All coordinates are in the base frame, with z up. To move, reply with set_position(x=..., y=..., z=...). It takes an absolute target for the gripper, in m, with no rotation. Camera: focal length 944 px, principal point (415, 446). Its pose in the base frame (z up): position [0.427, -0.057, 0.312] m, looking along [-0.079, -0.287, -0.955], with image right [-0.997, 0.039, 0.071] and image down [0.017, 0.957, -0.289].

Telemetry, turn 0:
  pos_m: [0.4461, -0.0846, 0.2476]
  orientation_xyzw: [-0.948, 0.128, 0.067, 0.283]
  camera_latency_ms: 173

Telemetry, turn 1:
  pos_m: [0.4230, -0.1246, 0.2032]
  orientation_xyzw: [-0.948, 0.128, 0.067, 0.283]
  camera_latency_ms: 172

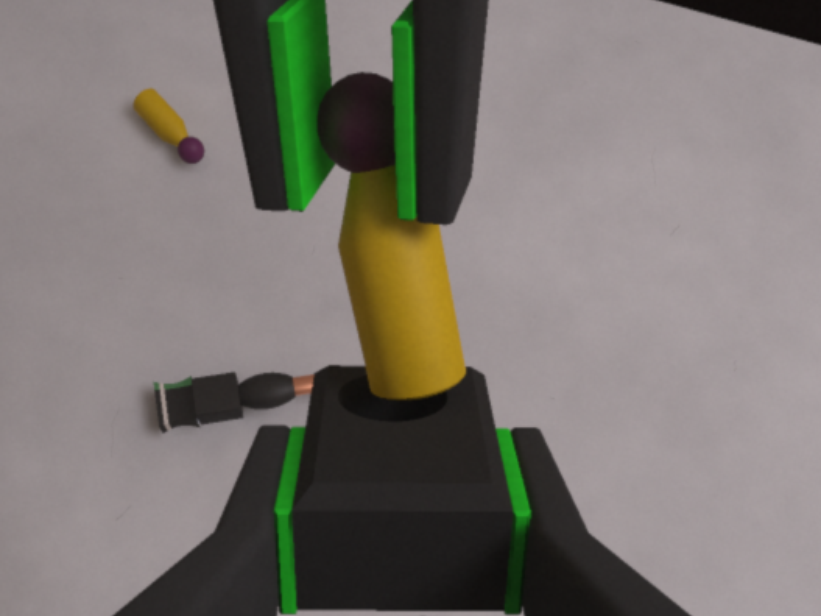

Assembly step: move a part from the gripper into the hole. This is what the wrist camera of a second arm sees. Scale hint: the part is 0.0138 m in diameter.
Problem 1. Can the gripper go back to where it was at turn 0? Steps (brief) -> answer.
Now at [0.4230, -0.1246, 0.2032]
Move by [0.0231, 0.0400, 0.0444]
x: 0.4230 + 0.0231 = 0.4461
y: -0.1246 + 0.0400 = -0.0846
z: 0.2032 + 0.0444 = 0.2476
Answer: set_position(x=0.4461, y=-0.0846, z=0.2476)

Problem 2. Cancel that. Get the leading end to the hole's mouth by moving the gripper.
set_position(x=0.4267, y=-0.1227, z=0.2027)
